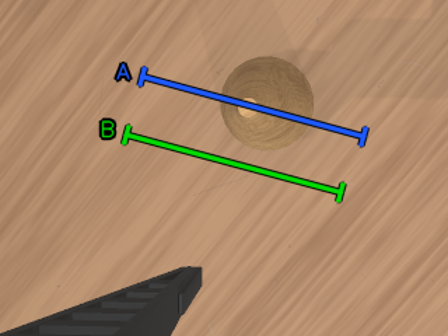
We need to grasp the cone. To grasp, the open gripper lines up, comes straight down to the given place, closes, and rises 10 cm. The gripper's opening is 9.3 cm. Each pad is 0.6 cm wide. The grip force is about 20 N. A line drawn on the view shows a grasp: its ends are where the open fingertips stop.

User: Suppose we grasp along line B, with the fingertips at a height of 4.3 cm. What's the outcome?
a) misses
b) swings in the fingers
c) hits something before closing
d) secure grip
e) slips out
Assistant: a
